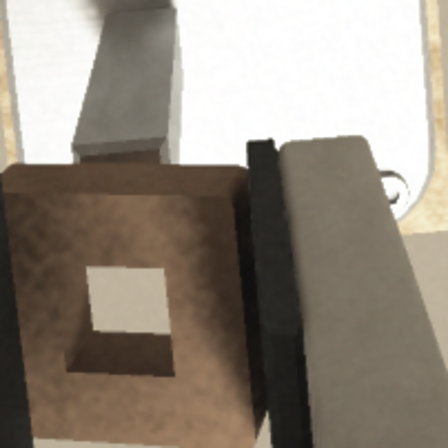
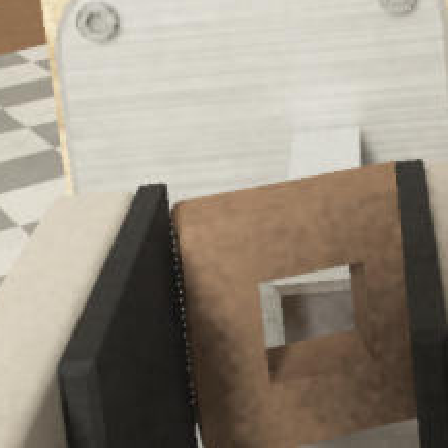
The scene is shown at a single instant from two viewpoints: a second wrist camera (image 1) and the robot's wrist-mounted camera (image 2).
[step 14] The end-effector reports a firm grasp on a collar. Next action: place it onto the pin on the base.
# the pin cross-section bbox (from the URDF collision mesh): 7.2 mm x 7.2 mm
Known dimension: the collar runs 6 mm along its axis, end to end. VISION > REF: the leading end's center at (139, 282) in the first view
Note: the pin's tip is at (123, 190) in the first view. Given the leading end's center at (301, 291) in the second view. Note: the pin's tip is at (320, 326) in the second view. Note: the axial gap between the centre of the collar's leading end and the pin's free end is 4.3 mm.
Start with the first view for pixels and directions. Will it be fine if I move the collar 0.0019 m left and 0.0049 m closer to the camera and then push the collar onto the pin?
Not yet. Swing the collar's rear end 14° right and 4° closer to the camera, pivoting on its leading end. Then make that move, and push it straight on.
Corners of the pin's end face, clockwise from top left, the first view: (79, 156), (159, 148), (167, 224), (88, 231)
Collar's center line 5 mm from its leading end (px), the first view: (117, 316)
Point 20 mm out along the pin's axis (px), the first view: (104, 321)
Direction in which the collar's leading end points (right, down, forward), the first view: [0.24, -0.18, 0.95]
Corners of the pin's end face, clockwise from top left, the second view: (280, 296), (353, 289), (359, 357), (287, 364)
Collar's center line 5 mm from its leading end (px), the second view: (315, 319)
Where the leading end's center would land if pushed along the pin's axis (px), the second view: (303, 267)
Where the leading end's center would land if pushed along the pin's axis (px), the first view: (142, 255)
